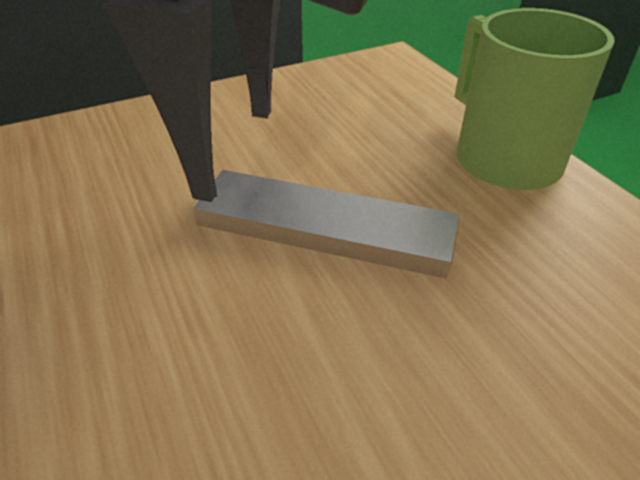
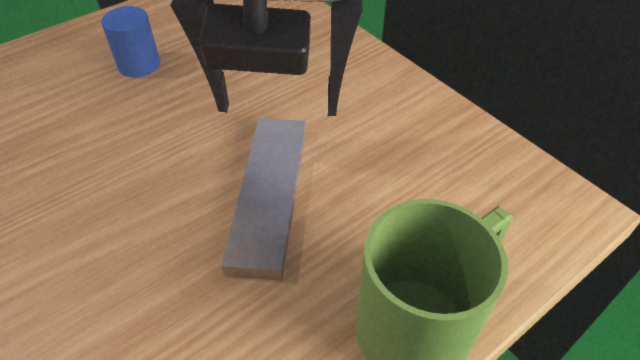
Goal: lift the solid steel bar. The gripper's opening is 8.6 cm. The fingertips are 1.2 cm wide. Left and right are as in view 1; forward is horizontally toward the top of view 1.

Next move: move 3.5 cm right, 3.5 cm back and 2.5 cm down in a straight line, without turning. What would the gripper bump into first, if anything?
Nothing
